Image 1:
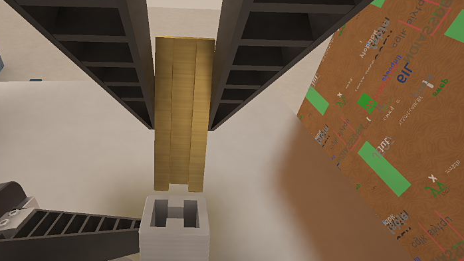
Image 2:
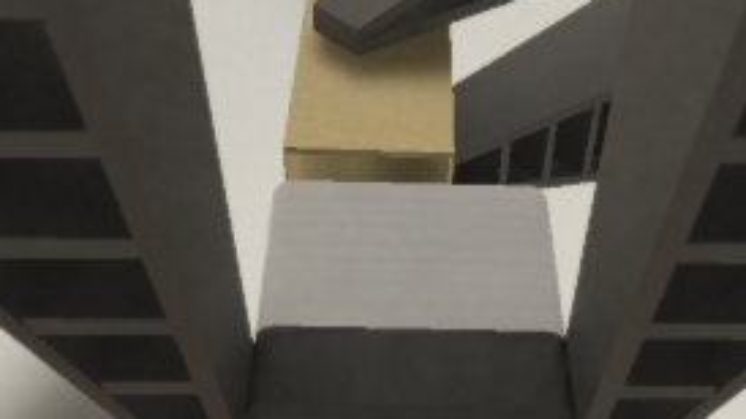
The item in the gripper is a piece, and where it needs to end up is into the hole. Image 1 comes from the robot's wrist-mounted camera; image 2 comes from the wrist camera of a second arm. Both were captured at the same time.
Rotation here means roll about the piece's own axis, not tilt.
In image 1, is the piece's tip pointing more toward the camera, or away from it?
Away
